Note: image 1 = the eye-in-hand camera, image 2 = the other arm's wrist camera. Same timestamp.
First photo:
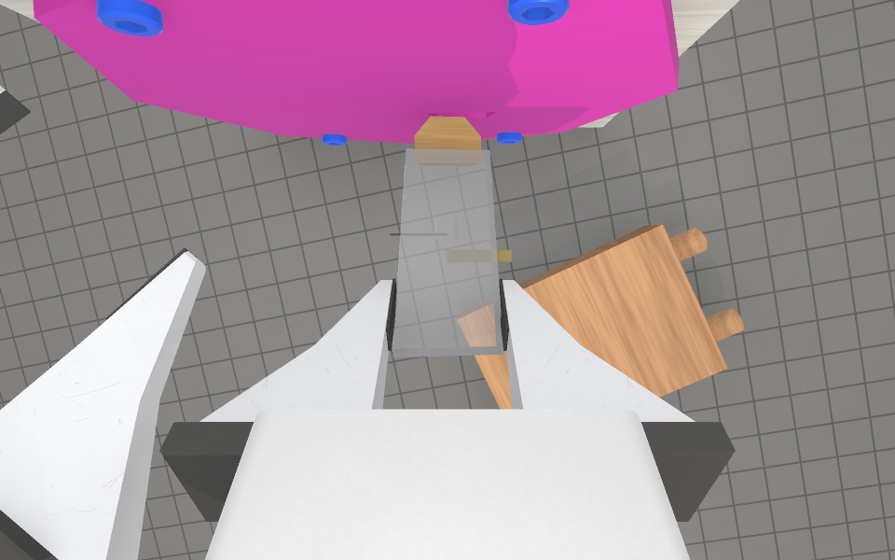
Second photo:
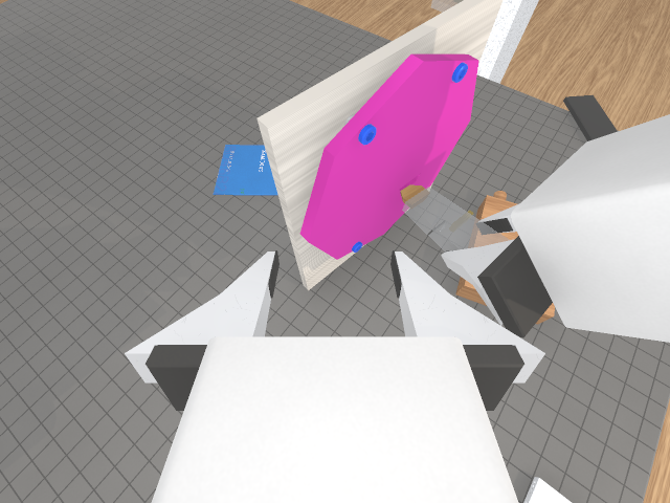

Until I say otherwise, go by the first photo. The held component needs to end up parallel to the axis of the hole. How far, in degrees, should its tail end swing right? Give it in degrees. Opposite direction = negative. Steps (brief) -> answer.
Tip at [447, 117]
50 mm back along its center line: [447, 329]
If it were straight, that would be at [446, 329]
The difference has a component of 1.0 px right
At about 4.11 px/mm, that's 1.0 / 4.11 = 0.2 mm
Its tail end leans asin(0.2 / 50) = 0° that way
=> 0
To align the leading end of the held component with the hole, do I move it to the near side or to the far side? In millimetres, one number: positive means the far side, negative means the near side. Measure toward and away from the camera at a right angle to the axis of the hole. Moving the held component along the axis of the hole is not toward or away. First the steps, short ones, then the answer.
The first photo: tip at [447, 117], hole at [461, 115]
The second photo: tip at [404, 189], hole at [409, 184]
Let g be the gap along the axis, d the offset away from the first photo's camera, and s the offset to the right in the first photo
s ≈ -3.3 mm
In the first photo it looks 0.5 mm out along the axis: 0.97 g + 0.22 d = 0.5
In the second photo it looks 3.5 mm across the axis (down is positive): 0.65 d - 0.76 s = 3.5
Solving: g = 0.2 mm, d = 1.5 mm
=> -1.5
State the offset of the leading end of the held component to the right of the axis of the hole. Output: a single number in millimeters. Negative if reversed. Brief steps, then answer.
Tip at [447, 117], hole at [461, 115]
Gap along the axis ≈ 0.2 mm
Pushed straight in, it lands at [447, 116]
Its miss has a component of 14.1 px left
Scale that way ≈ 4.31 px/mm
Offset = 14.1 / 4.31 = 3.3 mm
=> -3.3
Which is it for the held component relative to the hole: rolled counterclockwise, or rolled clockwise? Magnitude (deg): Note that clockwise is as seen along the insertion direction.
11° clockwise
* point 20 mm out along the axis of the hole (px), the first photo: [460, 203]
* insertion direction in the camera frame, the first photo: [0.00, -1.00, -0.10]
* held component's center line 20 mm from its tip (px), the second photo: [433, 212]
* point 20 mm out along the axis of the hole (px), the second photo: [438, 207]
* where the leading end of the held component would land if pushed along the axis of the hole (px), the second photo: [404, 189]
